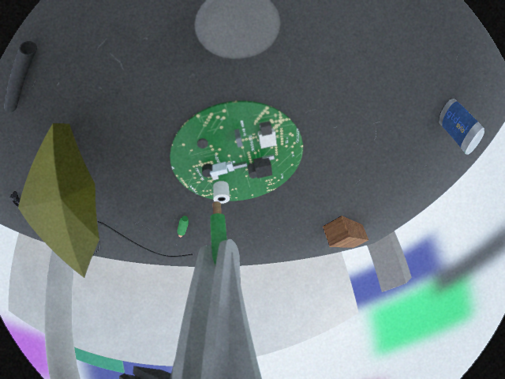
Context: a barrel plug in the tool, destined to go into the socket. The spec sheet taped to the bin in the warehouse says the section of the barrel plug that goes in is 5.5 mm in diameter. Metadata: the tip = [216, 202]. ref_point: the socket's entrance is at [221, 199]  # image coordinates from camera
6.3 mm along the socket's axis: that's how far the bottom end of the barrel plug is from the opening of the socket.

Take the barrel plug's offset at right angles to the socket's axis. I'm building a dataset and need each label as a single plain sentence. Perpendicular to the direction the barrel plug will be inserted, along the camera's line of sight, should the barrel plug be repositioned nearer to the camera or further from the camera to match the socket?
It should be repositioned further from the camera.
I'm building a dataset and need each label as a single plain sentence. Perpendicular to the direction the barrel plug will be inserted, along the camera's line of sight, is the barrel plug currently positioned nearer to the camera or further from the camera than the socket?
It is positioned nearer to the camera.
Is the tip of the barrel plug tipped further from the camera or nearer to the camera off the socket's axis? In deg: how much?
0 degrees
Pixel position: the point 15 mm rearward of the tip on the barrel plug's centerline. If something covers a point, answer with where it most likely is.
[217, 222]
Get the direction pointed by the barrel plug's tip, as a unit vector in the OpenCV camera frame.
[-0.15, -0.80, 0.59]
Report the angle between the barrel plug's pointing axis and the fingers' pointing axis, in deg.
17
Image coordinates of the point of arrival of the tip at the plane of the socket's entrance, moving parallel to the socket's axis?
[216, 194]
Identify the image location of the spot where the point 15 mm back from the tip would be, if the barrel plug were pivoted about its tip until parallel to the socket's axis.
[217, 222]
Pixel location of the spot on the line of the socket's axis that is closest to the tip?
[222, 206]
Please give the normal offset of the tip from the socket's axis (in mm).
7
